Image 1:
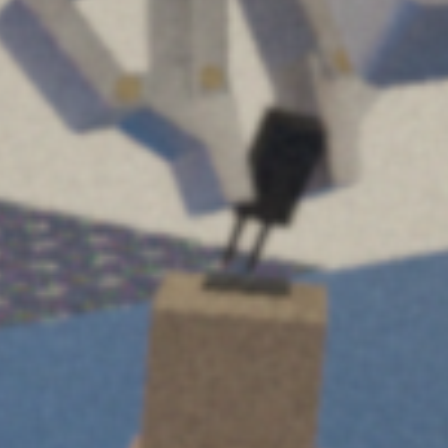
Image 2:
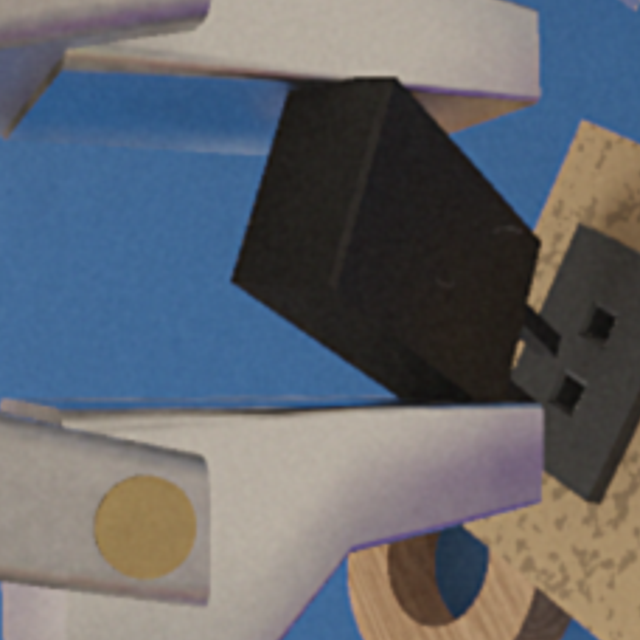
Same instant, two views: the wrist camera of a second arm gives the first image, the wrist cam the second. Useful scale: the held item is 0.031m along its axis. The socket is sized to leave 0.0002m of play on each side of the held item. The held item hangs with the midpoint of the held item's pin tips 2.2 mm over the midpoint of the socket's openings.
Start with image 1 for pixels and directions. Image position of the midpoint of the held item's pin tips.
(236, 266)

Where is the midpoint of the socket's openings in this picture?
(248, 280)

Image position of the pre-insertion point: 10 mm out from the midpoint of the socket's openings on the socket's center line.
(252, 227)

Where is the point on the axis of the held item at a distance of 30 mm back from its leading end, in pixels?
(295, 124)

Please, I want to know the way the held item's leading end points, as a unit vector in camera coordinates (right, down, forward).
[-0.36, 0.86, 0.35]

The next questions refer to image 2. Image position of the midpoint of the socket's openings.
(582, 358)

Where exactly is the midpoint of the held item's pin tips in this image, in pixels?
(540, 381)

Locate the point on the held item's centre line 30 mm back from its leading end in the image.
(322, 187)

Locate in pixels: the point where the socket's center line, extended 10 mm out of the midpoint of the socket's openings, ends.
(481, 331)

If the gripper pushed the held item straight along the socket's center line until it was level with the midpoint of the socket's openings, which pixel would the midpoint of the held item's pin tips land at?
(561, 386)

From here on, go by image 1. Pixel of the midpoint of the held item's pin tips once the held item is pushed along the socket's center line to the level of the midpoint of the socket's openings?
(235, 278)

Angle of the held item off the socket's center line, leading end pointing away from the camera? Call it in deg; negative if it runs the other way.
14

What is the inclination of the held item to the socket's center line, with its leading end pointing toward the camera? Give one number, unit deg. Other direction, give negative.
-14

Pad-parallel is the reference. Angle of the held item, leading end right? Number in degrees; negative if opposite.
-19

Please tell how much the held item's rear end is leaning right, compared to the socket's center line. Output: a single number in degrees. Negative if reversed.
16

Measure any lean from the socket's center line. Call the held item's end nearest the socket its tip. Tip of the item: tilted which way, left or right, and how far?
16° to the left

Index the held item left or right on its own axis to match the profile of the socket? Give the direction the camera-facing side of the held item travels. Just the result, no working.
Left

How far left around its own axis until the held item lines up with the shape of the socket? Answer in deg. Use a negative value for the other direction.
23

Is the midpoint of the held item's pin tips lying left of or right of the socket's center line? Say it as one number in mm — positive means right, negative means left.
-2.4

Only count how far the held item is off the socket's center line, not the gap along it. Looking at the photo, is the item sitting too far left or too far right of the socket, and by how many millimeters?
Too far left, 2.4 mm

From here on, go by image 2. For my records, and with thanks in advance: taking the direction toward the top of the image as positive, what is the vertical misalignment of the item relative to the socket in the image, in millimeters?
-2.2 mm

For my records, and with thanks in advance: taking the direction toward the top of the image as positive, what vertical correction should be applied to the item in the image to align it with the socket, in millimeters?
+2.2 mm

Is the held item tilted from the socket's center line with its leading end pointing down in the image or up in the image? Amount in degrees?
Down, 13°

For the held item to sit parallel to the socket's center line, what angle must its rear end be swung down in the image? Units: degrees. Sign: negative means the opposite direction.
13
